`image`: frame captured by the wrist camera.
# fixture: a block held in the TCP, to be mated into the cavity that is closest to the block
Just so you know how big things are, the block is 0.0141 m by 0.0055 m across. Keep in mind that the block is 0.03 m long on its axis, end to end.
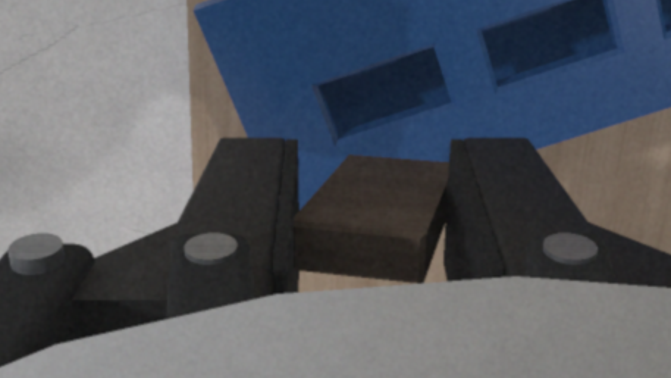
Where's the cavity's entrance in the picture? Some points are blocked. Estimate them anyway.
(385, 96)

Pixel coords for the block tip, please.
(401, 177)

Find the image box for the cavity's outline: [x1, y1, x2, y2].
[317, 48, 452, 141]

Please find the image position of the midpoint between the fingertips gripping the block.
(372, 202)

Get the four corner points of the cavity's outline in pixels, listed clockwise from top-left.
(317, 87), (434, 48), (452, 104), (338, 141)

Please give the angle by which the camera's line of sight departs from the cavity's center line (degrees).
22

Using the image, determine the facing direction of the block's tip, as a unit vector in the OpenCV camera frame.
[0.23, -0.26, 0.94]

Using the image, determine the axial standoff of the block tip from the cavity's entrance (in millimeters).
15.0

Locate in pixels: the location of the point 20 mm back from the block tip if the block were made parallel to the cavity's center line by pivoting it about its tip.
(413, 256)

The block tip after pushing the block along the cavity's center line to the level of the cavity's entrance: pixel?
(393, 132)

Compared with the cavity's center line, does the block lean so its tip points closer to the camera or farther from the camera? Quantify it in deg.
13° farther

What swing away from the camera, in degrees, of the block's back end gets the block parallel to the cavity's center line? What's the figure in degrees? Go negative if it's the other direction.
13

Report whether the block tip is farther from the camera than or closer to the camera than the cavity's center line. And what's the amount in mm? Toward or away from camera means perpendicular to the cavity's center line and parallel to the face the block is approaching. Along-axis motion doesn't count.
5.9 mm farther

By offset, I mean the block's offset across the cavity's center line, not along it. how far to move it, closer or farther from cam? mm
closer, 5.9 mm

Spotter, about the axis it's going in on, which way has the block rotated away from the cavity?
Clockwise

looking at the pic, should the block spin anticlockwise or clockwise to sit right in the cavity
anticlockwise

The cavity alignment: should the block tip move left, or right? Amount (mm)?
0.4 mm left

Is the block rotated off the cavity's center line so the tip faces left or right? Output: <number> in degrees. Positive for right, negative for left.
11

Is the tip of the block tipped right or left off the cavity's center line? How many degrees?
11° right
